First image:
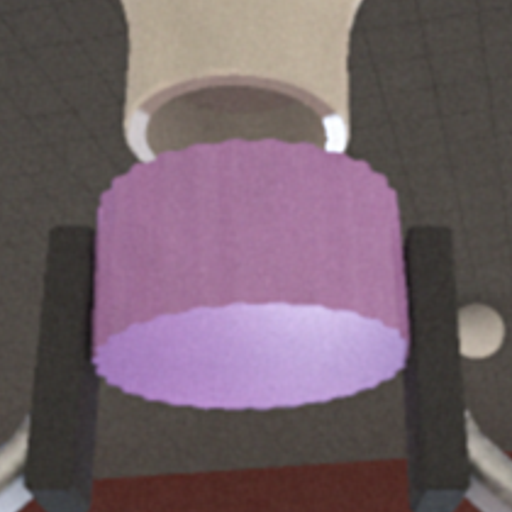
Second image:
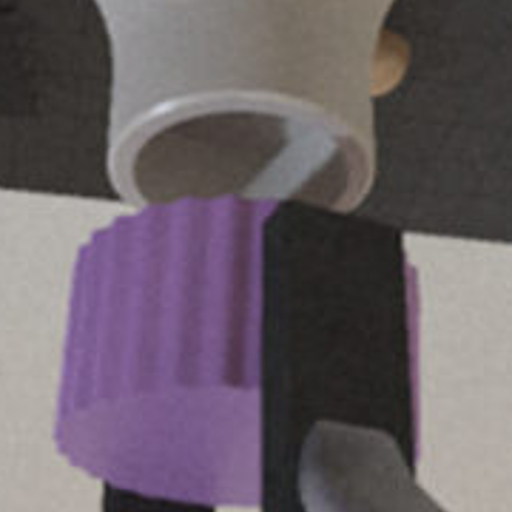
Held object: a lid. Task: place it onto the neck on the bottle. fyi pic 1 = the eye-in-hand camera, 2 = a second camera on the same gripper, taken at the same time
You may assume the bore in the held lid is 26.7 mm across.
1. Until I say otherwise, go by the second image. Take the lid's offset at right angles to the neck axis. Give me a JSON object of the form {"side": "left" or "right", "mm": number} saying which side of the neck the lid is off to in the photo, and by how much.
{"side": "right", "mm": 1}

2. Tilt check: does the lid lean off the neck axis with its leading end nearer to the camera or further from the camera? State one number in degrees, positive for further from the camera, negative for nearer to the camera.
-1

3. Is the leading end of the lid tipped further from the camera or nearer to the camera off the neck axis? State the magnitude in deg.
1° nearer

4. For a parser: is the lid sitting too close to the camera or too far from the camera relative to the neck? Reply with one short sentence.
It is too far from the camera.

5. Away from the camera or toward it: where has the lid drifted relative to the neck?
Away from it

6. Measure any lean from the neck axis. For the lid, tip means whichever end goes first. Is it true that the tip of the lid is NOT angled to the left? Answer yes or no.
yes

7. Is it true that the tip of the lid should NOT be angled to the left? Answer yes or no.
no
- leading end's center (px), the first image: (248, 217)
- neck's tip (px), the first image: (237, 139)
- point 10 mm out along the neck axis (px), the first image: (235, 216)
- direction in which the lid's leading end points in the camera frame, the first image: [-0.04, -0.92, 0.39]
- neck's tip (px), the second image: (241, 177)
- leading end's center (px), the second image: (246, 285)
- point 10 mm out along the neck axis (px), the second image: (240, 268)
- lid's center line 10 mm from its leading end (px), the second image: (241, 384)
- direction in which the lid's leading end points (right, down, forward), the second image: [0.04, -0.92, 0.39]
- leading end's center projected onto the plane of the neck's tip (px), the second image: (247, 188)
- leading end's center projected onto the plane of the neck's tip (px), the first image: (249, 132)

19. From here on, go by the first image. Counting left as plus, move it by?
1 mm

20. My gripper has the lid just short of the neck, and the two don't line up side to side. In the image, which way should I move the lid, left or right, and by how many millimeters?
Left, 1 mm
